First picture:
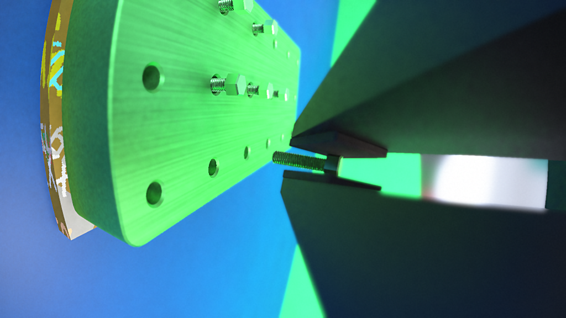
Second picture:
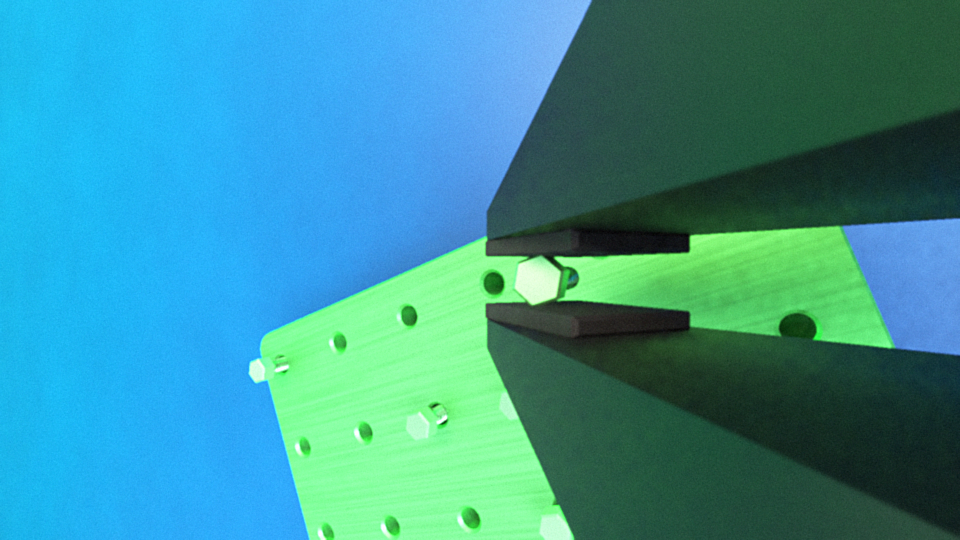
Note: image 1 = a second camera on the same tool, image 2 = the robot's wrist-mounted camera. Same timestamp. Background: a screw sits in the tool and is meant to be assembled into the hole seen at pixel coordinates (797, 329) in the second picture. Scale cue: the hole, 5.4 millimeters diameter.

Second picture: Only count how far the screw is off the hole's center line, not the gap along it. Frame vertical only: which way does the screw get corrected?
Toward the bottom

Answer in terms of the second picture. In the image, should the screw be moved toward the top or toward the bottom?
Bottom

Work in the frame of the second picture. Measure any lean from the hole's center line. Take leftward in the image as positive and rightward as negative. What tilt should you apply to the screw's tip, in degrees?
-7°

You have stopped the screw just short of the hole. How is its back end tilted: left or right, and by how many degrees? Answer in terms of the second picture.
Right, 7°

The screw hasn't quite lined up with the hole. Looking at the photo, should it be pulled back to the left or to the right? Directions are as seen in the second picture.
It should be pulled back to the right.

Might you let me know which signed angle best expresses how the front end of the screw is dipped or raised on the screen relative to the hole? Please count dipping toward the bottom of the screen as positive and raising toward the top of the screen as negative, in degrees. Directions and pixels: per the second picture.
+3°

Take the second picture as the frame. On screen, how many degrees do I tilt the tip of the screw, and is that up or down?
3°, up

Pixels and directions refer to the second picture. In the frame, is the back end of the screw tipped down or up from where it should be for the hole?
up
